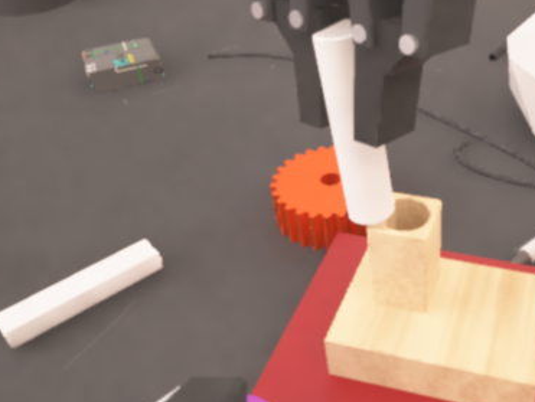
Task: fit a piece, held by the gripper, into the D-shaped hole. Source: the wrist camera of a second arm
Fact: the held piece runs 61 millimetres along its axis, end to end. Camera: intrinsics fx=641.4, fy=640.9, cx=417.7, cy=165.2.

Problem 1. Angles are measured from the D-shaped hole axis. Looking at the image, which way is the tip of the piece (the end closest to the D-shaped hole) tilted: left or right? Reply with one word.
right
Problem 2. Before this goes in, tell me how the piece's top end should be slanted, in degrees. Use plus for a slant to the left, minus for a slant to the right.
-5.5°
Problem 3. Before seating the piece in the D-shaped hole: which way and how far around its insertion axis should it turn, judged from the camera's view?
counterclockwise 21.5°
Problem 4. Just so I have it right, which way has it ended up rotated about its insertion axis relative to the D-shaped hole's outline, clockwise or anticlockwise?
Clockwise
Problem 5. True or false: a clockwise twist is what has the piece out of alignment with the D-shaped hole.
True
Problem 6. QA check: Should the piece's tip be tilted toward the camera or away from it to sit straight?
The tip should be tilted 4.6° away from the camera.
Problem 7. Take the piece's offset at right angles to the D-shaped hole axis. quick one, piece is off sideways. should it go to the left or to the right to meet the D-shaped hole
to the right
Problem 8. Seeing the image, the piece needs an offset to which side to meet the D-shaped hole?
The right
